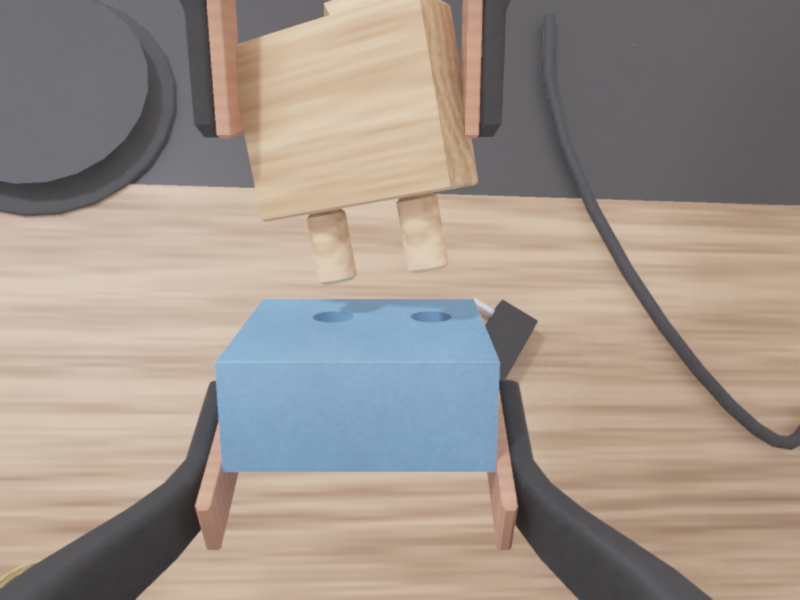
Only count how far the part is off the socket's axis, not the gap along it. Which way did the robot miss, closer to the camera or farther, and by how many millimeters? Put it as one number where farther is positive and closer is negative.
-2.3 mm

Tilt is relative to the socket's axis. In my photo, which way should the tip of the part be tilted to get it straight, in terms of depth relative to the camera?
Away from the camera

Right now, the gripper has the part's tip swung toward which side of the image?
Right
